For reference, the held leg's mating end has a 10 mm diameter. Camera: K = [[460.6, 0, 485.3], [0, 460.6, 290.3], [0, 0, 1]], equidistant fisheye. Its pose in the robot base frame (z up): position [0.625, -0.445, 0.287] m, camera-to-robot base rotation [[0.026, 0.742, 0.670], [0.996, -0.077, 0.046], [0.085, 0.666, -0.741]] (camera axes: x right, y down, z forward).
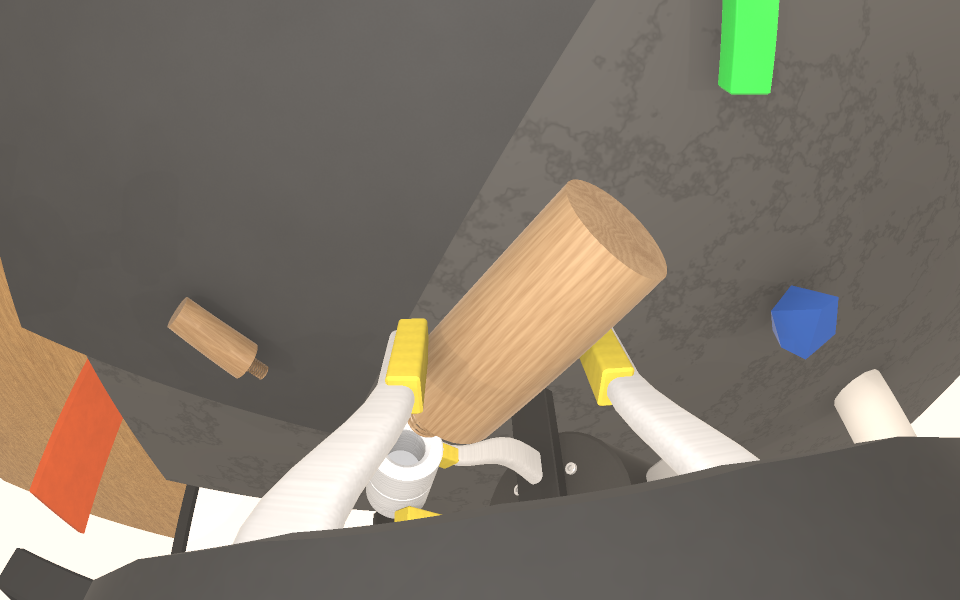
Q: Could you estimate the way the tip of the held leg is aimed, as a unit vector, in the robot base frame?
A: [0.83, -0.55, -0.07]
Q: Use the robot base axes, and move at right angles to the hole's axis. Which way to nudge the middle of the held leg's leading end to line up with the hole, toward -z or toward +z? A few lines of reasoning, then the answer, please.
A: Move to the right ≈ -3.0 mm, along [0.26, 0.95, 0.19]
Move further from the camera ≈ -1.7 mm, along [0.00, 0.19, -0.98]
z: -3.0 × 0.19 + -1.7 × -0.98 = 1.1 mm
Answer: +z
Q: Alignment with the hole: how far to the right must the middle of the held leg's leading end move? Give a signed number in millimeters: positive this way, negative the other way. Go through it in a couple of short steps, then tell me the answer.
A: Tip at [424, 419], hole at [405, 445]
Gap along the axis ≈ 12.2 mm
Pushed straight in, it lands at [418, 442]
Its miss has a component of 11.4 px to the right
Scale that way ≈ 3.86 px/mm
Offset = 11.4 / 3.86 = 3.0 mm
Answer: -3.0
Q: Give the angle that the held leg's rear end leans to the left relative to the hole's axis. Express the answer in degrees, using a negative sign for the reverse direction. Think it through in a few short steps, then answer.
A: Tip at [424, 419]
50 mm back along its center line: [555, 291]
If it were straight, that would be at [465, 263]
The difference has a component of 96.9 px to the right
At about 6.07 px/mm, that's 96.9 / 6.07 = 16.0 mm
Its rear end leans asin(16.0 / 50) = 19° that way, so its tip points to the left
Answer: -19
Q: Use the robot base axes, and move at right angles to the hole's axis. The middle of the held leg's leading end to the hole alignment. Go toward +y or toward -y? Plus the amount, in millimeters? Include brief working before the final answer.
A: Move to the right ≈ -3.0 mm, along [0.26, 0.95, 0.19]
Move further from the camera ≈ -1.7 mm, along [0.00, 0.19, -0.98]
y: -3.0 × 0.95 + -1.7 × 0.19 = -3.2 mm
Answer: 3.2 mm -y
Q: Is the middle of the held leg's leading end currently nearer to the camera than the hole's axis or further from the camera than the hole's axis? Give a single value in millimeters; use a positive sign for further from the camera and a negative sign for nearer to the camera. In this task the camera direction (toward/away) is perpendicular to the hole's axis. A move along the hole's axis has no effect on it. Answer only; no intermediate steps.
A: 1.7
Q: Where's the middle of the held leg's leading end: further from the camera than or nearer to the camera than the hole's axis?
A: further
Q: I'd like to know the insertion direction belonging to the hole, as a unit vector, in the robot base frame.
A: [0.97, -0.25, -0.05]
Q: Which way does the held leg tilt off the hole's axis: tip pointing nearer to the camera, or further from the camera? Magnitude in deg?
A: 2 degrees nearer
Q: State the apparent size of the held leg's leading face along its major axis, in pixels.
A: 40
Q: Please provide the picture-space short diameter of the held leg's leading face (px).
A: 31
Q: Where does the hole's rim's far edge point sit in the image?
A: [410, 428]
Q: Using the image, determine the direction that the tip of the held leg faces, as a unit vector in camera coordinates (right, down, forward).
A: [-0.53, 0.61, 0.58]
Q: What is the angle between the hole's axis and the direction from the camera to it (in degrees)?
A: 27
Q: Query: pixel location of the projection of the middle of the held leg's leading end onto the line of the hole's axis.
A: [410, 423]
